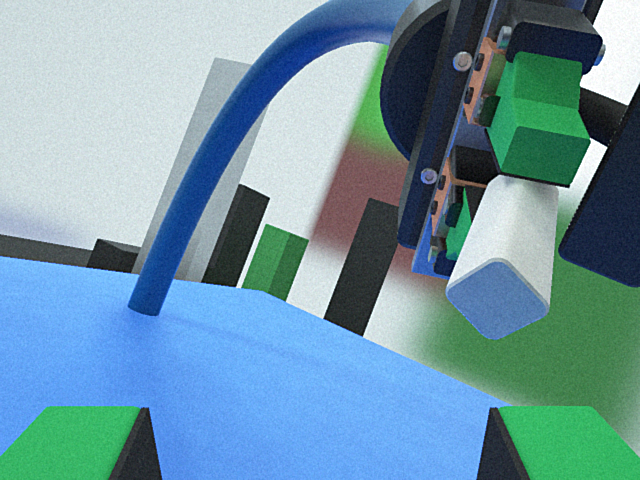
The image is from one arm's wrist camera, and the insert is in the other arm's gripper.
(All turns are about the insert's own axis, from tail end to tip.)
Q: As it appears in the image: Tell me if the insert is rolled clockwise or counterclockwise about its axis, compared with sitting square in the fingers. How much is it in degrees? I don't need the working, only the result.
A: 31° clockwise
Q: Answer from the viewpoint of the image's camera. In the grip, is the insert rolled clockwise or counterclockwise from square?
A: Clockwise
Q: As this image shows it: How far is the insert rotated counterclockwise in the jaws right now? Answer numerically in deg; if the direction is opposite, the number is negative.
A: -31
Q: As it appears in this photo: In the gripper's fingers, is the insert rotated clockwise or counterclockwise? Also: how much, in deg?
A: 31° clockwise
